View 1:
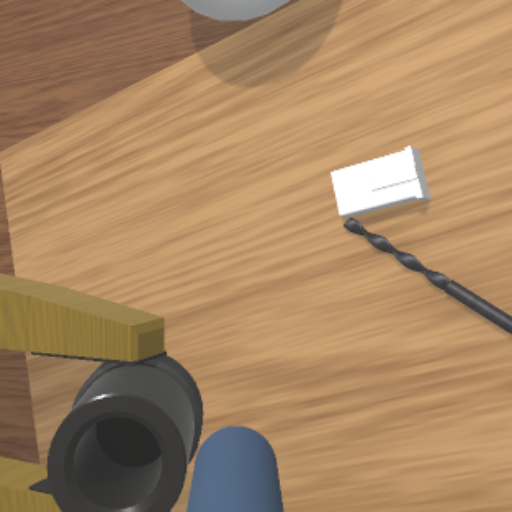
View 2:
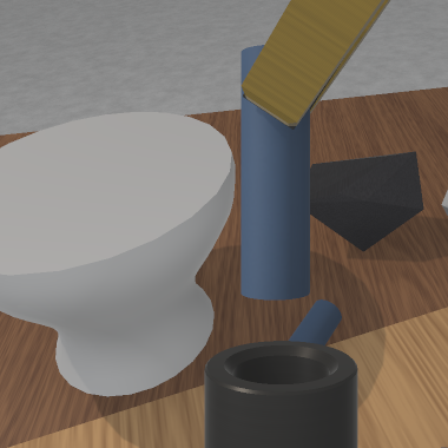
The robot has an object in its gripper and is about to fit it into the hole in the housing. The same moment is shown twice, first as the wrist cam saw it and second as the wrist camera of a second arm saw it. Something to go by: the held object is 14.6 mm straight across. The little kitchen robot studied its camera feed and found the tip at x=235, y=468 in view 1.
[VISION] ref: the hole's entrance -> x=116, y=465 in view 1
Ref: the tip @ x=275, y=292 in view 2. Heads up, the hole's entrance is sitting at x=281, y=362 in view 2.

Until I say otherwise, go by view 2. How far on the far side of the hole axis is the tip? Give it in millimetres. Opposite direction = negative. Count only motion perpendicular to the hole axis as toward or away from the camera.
22.2
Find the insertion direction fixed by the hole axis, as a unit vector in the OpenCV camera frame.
[0.00, 1.00, -0.02]
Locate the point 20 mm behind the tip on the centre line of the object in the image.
x=275, y=197
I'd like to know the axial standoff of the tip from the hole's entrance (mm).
7.3
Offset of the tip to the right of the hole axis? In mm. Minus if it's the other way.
-1.1
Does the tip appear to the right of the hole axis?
No
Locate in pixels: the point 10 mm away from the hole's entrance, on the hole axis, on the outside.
x=281, y=304
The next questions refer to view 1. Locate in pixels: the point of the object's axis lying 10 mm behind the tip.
x=235, y=490
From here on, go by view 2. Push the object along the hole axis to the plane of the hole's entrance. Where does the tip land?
x=275, y=327
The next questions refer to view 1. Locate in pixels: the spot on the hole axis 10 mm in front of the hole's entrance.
x=107, y=486
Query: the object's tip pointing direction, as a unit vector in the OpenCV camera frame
[-0.02, 0.11, 0.99]
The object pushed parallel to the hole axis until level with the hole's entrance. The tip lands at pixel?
x=236, y=454
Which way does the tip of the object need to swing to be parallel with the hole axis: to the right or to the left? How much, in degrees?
0 degrees
